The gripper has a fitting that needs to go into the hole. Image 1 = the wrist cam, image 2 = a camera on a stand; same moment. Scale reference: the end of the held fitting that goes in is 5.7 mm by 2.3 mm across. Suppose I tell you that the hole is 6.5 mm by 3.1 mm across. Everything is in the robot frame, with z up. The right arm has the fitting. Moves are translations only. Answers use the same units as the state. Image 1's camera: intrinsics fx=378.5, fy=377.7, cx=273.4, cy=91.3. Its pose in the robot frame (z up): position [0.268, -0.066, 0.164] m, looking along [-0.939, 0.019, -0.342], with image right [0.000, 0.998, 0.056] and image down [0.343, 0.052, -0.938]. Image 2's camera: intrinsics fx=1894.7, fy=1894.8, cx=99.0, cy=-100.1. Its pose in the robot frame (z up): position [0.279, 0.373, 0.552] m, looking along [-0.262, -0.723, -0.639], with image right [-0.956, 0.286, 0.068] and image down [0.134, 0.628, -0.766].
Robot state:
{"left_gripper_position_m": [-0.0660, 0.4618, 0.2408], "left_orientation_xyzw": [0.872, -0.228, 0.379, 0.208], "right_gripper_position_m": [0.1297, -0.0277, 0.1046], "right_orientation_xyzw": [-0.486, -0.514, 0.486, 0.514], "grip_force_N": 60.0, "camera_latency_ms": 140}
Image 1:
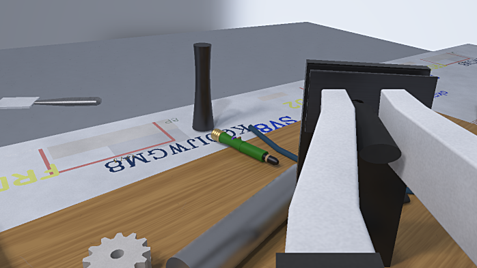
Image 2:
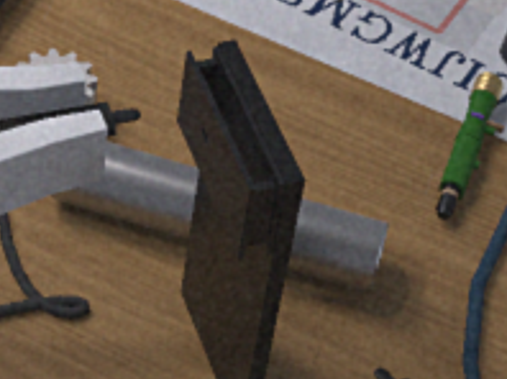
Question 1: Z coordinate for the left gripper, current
0.2408 m
